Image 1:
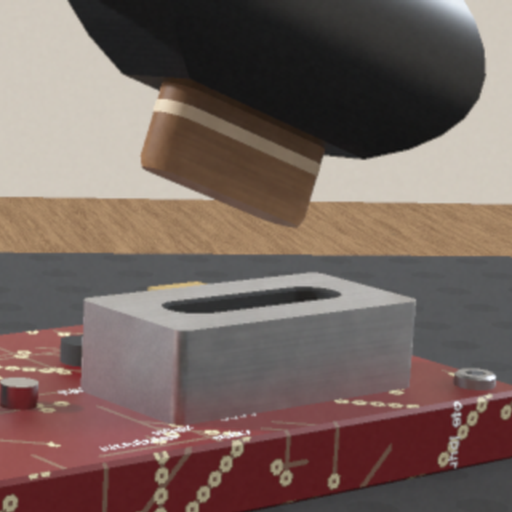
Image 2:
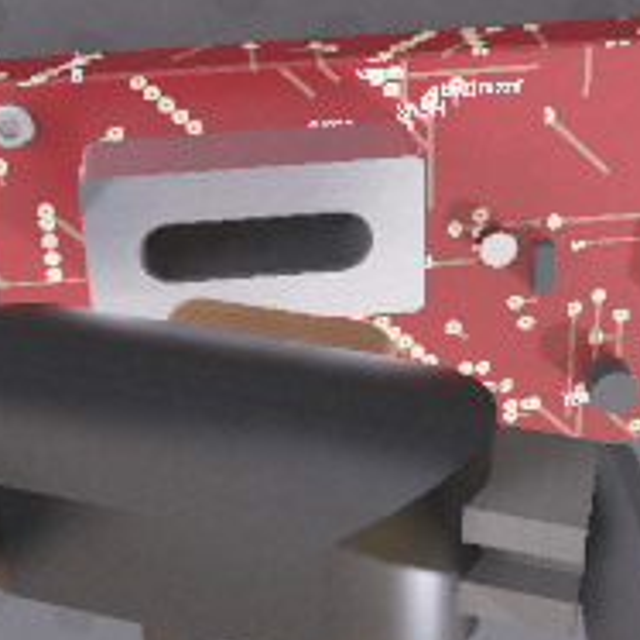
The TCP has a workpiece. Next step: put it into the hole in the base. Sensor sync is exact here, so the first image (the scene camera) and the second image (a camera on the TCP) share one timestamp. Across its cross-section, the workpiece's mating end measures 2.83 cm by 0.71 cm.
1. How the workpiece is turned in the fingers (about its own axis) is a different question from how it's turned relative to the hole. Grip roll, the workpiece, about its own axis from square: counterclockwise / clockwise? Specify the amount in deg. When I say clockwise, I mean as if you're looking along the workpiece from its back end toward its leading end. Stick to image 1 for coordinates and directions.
Counterclockwise, 1 degree
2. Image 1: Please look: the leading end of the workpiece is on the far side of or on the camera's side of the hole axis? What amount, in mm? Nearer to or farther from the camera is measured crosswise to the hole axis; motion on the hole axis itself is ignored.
Far side, 2.4 mm
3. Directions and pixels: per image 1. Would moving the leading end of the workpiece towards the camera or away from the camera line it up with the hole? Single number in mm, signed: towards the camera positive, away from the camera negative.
2.4
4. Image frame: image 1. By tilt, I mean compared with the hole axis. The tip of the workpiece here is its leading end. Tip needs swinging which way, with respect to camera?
Away from the camera.
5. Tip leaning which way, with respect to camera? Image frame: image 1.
Toward the camera.
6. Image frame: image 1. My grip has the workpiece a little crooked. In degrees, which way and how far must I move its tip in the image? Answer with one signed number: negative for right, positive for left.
-13°
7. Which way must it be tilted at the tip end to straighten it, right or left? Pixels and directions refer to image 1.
right
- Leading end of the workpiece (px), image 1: x=221, y=198
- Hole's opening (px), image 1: x=253, y=299
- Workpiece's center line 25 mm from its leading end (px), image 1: x=274, y=23
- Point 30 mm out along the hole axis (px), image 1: x=266, y=78
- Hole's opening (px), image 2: x=256, y=247
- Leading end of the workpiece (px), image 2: x=284, y=333
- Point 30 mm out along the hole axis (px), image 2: x=271, y=370
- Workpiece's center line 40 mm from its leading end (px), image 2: x=164, y=559
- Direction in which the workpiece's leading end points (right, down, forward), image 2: [0.29, -0.51, 0.81]
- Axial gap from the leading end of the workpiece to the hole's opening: 13.3 mm
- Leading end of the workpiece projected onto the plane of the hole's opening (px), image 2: x=276, y=282
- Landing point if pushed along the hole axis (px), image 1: x=216, y=294
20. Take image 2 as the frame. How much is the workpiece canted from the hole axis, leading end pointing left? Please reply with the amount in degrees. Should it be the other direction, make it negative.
-21
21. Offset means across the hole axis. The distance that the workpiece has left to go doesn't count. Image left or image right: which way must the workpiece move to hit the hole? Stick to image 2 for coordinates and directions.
Image left
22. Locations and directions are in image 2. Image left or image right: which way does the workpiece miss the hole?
Image right
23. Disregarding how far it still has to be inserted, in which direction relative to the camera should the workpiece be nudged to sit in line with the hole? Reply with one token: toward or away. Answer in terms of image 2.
toward
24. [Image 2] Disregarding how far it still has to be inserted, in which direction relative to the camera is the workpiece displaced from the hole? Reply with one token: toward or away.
away
